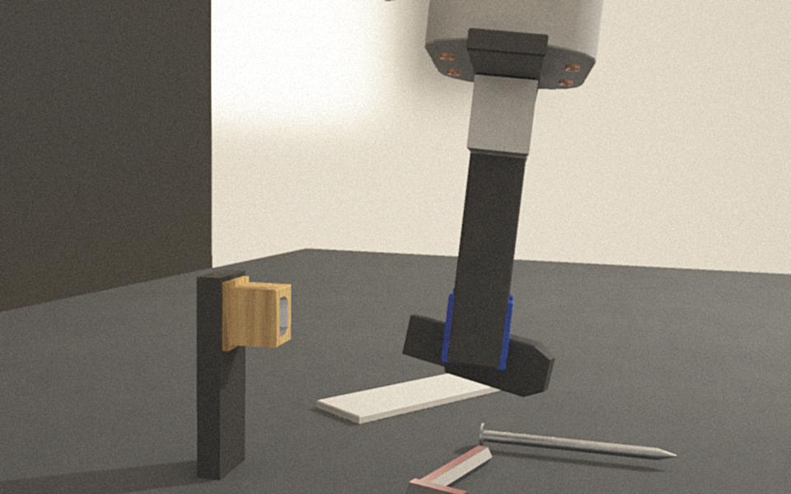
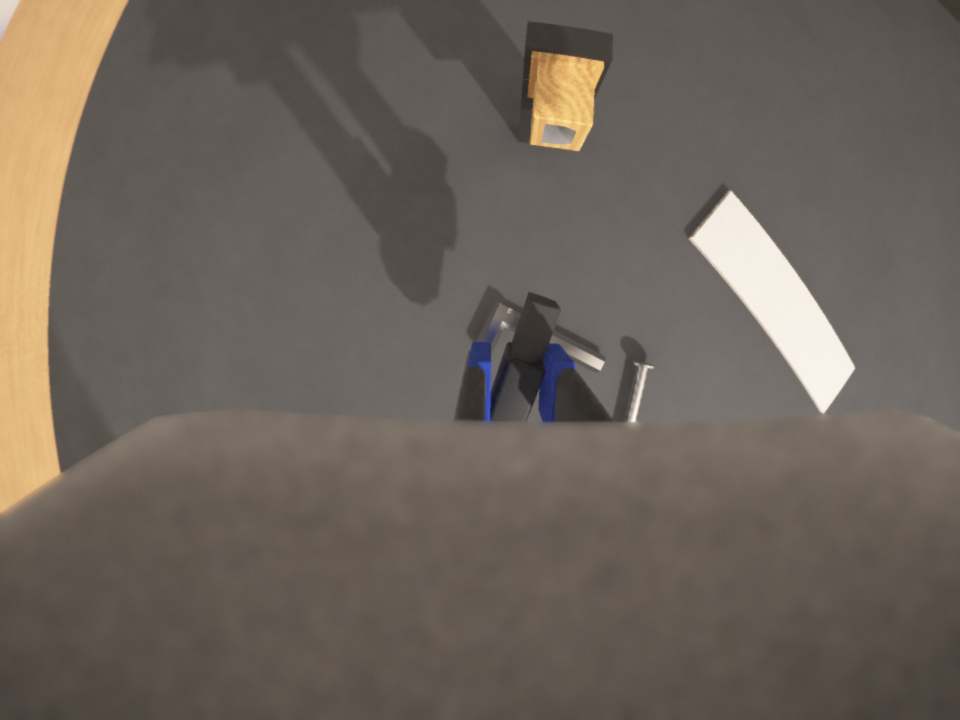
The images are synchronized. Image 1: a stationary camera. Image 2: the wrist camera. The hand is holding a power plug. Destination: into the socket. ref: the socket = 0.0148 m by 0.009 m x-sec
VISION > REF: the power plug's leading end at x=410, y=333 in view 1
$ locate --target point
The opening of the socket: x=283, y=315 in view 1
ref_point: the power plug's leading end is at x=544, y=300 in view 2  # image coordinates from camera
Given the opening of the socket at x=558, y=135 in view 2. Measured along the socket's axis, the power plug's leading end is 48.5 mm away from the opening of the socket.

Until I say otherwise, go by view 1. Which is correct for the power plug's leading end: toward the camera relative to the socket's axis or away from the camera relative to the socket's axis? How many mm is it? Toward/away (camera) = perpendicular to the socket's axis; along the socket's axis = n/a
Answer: away, 1.8 mm
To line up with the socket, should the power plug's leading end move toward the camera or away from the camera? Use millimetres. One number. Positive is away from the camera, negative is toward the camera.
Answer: -1.8
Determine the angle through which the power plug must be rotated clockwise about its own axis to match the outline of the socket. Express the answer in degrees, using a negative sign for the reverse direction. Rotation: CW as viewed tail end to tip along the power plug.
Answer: -3
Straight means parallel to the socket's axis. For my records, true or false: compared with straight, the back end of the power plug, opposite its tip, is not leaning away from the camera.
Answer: True
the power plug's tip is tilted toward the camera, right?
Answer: no
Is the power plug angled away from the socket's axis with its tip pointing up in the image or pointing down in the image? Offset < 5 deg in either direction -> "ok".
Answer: up
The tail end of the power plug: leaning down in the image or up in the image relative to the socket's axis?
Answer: down
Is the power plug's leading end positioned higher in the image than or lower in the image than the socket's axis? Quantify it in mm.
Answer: lower, 3.5 mm
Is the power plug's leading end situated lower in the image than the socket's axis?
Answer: yes
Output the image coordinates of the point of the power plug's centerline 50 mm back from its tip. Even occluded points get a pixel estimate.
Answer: x=541, y=372
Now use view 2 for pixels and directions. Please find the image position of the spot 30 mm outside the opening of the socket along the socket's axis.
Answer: x=549, y=234
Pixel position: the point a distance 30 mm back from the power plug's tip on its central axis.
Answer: x=512, y=392
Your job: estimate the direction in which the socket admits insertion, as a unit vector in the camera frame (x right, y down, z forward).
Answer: [0.11, -0.98, -0.16]
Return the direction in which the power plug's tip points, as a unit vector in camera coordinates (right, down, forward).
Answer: [0.28, -0.90, -0.33]
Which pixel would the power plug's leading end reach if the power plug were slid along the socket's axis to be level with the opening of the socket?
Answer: x=560, y=140
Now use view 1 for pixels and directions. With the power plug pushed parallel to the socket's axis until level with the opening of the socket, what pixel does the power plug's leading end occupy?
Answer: x=284, y=325
